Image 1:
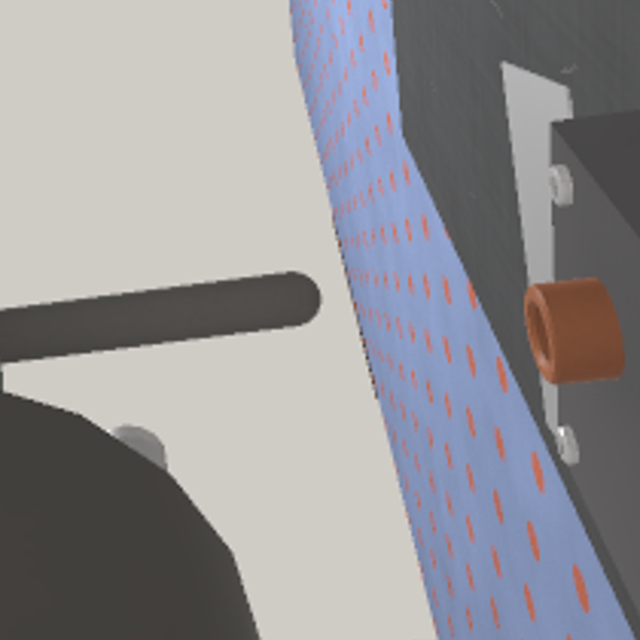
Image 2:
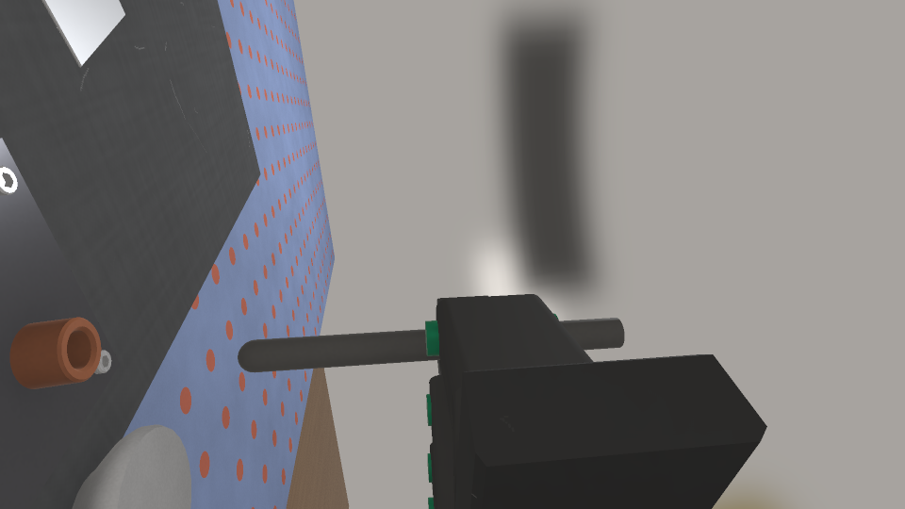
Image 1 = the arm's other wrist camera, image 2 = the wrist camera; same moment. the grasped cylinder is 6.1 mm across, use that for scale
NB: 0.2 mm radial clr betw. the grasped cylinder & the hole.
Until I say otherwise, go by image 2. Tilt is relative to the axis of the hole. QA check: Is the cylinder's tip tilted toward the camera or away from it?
The tip is tilted 2° away from the camera.
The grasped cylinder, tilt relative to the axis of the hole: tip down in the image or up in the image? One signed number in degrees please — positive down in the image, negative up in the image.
-5
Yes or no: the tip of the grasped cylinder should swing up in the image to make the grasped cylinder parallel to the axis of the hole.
no
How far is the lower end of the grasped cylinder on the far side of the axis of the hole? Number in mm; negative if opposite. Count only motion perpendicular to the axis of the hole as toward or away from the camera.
5.5
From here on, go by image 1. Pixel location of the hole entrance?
(538, 334)
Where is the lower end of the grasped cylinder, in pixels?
(320, 295)
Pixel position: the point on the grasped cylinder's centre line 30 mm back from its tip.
(55, 329)
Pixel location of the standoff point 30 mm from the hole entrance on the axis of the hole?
(266, 363)
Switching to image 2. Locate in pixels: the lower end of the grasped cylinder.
(238, 357)
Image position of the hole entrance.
(82, 349)
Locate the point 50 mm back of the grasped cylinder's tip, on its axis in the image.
(501, 340)
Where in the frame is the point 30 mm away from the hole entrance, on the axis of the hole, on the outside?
(267, 323)
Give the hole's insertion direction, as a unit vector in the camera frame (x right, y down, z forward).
[-0.98, 0.12, -0.15]
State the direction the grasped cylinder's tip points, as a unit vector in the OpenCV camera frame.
[-0.99, 0.05, -0.10]
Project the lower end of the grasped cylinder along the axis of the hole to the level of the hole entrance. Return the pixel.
(104, 377)
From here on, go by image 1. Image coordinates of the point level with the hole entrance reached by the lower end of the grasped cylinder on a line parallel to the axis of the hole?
(533, 271)
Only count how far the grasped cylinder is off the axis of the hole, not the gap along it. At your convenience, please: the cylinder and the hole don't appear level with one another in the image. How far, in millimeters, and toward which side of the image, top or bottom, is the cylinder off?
Toward the top, 6.8 mm
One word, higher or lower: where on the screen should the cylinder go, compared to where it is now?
lower
